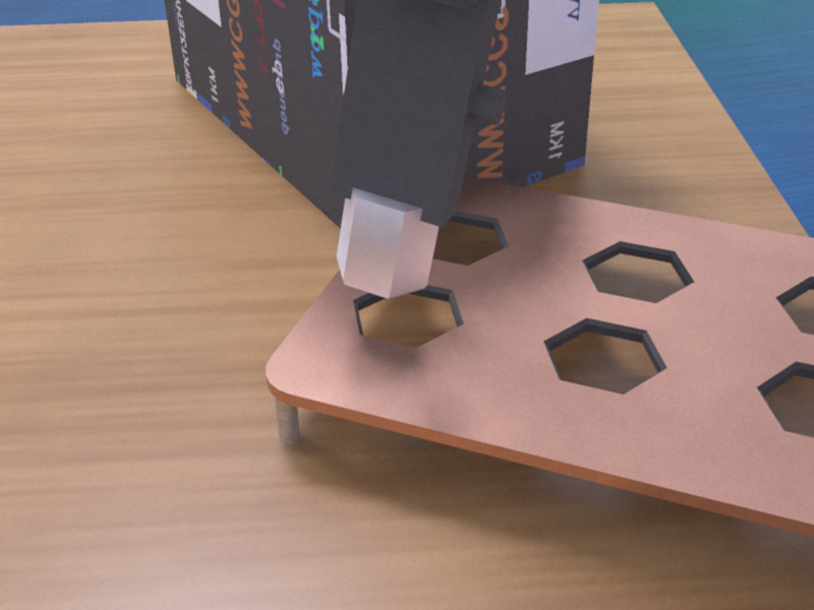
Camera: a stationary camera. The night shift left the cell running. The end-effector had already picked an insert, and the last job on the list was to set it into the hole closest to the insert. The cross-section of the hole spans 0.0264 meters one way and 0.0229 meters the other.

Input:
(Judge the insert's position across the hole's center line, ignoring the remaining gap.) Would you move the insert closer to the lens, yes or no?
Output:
No
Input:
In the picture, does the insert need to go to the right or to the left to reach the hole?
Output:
It needs to go to the right.
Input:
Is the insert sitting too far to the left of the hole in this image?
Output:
Yes
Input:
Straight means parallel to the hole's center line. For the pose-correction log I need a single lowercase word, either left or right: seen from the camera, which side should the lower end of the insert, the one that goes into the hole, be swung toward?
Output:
right
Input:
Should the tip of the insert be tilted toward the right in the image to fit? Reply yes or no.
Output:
yes
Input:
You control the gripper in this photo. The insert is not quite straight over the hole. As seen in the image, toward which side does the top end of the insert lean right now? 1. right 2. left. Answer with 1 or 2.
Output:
1
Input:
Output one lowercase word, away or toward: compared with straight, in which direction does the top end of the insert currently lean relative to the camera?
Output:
away
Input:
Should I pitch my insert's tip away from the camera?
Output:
Yes.
